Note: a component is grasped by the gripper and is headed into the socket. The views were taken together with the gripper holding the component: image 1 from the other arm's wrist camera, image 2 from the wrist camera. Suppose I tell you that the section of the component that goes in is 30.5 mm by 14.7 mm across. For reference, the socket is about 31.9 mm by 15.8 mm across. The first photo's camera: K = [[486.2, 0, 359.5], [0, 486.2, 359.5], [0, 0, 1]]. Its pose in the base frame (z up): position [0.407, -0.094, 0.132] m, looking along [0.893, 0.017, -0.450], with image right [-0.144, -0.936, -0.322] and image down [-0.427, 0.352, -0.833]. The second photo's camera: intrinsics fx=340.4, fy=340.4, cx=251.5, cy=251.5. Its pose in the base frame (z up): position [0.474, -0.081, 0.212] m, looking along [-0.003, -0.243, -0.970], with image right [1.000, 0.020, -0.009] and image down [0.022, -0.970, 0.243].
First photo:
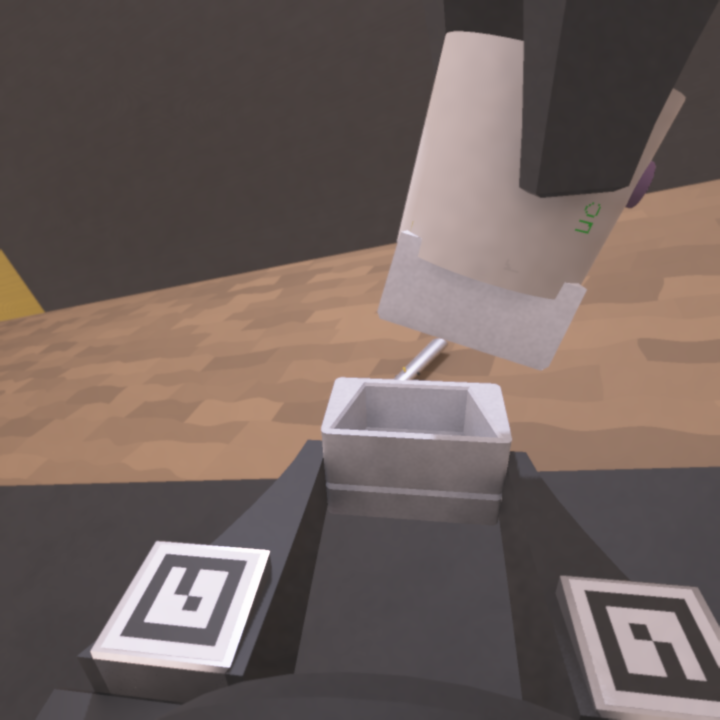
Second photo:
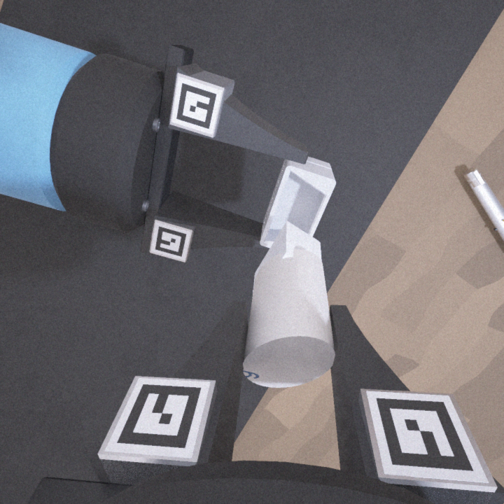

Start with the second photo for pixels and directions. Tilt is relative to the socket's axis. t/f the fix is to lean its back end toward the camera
true
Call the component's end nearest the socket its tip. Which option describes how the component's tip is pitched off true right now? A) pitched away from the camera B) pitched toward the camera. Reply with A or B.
B
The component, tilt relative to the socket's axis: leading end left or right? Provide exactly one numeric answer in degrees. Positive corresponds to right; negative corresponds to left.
0.0
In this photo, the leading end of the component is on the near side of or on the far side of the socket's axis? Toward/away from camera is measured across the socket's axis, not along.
far side
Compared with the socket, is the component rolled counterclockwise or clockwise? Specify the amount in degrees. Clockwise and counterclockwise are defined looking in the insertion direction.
clockwise, 5.3 degrees
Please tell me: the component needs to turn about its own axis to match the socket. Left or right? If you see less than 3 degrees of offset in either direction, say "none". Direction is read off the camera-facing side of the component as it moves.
left
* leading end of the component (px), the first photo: (459, 330)
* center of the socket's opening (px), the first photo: (415, 407)
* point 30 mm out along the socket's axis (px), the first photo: (420, 268)
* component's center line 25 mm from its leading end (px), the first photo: (512, 194)
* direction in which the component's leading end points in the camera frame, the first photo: [-0.25, 0.86, 0.44]
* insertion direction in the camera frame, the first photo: [0.03, 0.86, 0.51]
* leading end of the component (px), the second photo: (287, 253)
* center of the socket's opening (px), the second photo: (295, 214)
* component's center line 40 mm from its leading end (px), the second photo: (286, 354)
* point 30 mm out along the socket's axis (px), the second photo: (296, 252)
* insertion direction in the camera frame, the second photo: [0.10, -0.51, 0.86]
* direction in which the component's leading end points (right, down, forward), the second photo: [0.08, -0.73, 0.68]
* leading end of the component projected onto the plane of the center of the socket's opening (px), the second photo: (288, 230)
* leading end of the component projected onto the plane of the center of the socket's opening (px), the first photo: (453, 409)
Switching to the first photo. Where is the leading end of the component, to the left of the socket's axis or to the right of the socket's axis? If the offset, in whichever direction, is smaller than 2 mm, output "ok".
right
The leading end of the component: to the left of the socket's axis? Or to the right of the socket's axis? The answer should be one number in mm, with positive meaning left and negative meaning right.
-8
